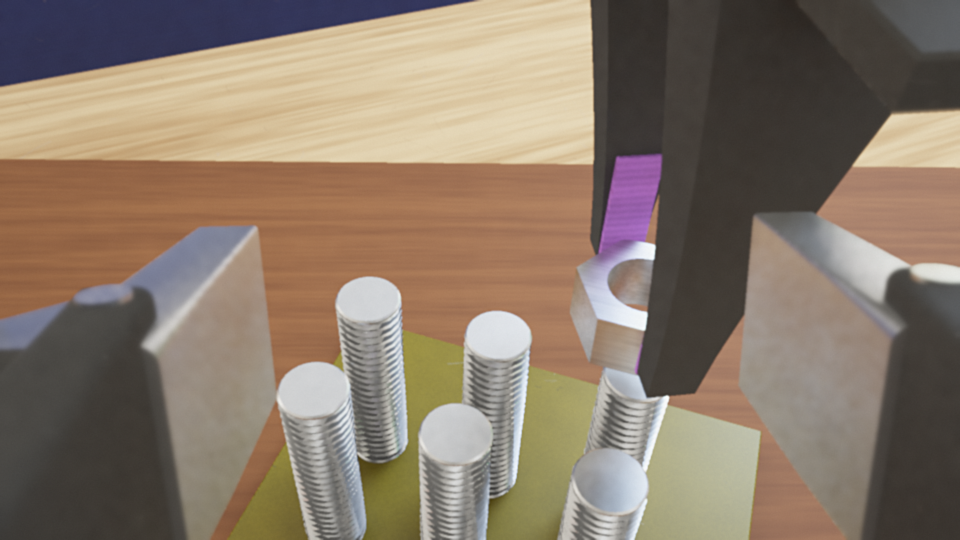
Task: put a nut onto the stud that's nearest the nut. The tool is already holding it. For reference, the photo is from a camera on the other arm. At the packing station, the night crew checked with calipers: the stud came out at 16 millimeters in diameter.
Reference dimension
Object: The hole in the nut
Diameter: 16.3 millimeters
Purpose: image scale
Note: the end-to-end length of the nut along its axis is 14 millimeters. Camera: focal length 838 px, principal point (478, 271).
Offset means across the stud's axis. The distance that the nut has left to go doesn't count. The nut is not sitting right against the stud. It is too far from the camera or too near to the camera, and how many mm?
Too far from the camera, by 1 mm.

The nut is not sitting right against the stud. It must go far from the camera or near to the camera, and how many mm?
Near to the camera, by 1 mm.

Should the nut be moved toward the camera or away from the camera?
toward the camera

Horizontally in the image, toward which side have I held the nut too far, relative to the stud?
The left.

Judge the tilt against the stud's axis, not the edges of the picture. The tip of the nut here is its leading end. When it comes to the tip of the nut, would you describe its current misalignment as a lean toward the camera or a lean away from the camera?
Toward
